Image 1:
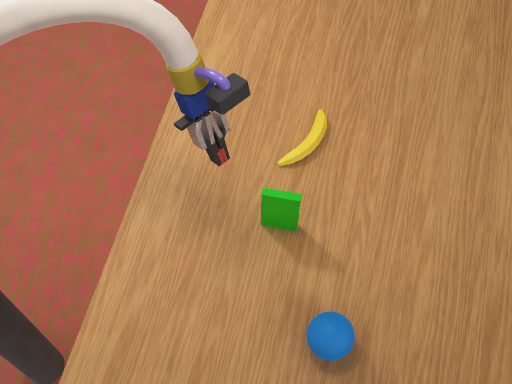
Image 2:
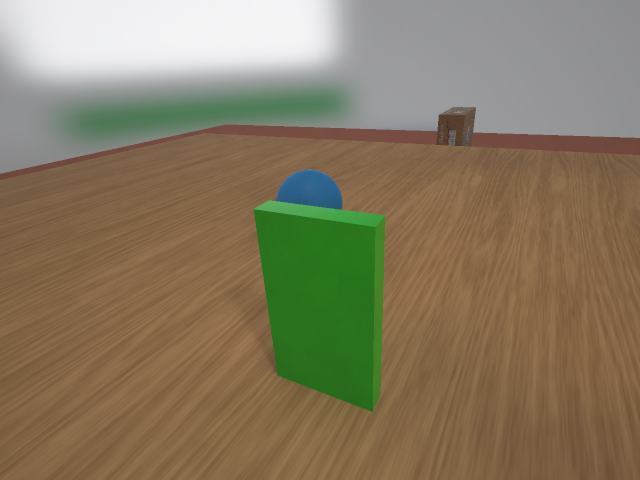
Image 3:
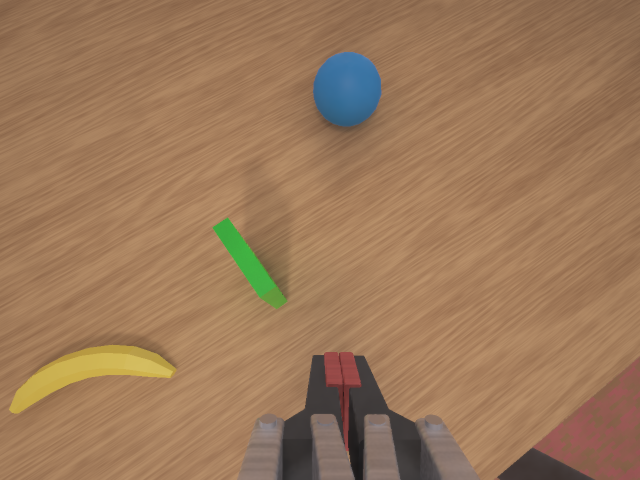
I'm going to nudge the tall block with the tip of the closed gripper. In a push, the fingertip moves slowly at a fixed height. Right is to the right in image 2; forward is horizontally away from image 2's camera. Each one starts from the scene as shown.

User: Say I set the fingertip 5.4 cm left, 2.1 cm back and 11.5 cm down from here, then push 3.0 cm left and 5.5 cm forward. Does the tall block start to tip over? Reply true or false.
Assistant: true

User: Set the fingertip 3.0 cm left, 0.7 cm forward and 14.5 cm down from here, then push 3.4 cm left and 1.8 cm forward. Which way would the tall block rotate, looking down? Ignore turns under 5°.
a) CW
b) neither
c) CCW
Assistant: b
